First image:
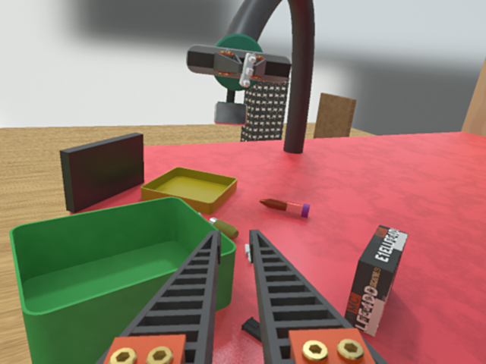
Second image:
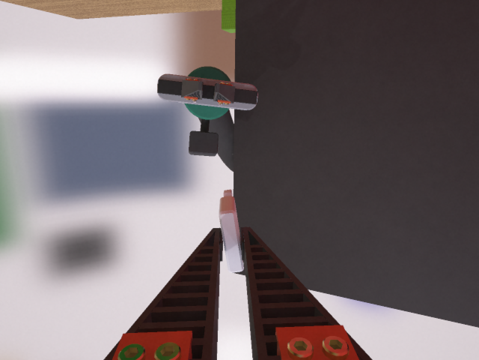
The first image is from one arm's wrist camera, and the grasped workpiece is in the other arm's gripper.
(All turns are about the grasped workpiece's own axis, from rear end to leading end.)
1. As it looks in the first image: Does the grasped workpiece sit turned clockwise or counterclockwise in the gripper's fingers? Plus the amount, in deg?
Clockwise, 7.0°

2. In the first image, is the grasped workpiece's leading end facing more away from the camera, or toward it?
Toward

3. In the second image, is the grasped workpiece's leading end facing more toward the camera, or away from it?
Away

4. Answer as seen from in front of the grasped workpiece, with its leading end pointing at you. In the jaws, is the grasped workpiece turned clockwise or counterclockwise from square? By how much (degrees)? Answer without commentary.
Clockwise, 7.0°
